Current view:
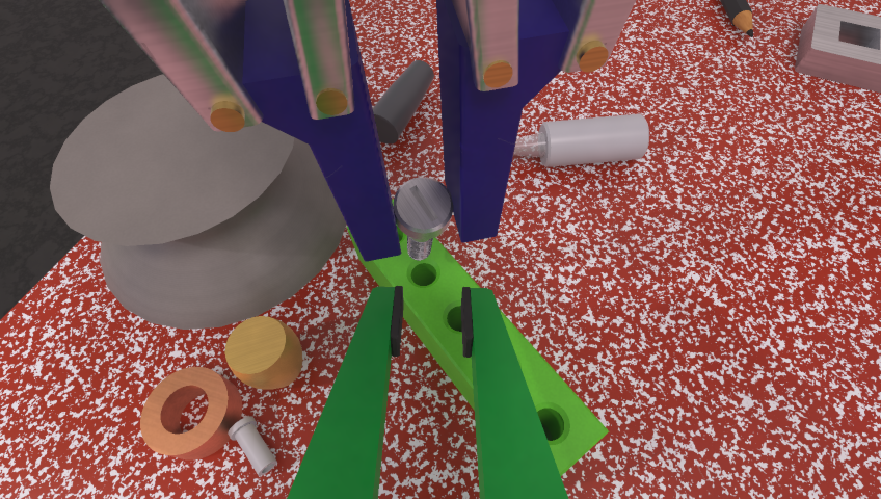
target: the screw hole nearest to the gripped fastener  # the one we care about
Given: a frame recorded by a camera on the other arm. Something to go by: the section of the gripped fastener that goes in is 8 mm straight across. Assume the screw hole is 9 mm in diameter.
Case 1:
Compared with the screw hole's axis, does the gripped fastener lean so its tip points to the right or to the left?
Left
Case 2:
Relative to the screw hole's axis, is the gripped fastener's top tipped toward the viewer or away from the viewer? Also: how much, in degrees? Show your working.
Tip at (419, 249)
30 mm back along its center line: (422, 217)
If it were straight, that would be at (410, 193)
The difference has a component of 22.8 px toward the viewer
At about 2.95 px/mm, that's 22.8 / 2.95 = 7.7 mm
Its top leans asin(7.7 / 30) = 15° that way, so its tip points away from the viewer
So: Toward, 15 deg
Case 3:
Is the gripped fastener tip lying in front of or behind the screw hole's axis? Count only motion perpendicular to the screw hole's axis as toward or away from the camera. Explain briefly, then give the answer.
Tip at (419, 249), screw hole at (423, 272)
Gap along the axis ≈ 9.1 mm
Pushed straight in, it lands at (421, 262)
Its miss has a component of 10.2 px away from the viewer
Scale that way ≈ 2.53 px/mm
Offset = 10.2 / 2.53 = 4.0 mm
So: Behind
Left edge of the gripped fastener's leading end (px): (407, 250)
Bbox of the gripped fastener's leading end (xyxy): [407, 238, 430, 260]
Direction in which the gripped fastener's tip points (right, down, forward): [-0.08, 0.29, 0.95]
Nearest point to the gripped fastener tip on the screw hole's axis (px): (421, 259)
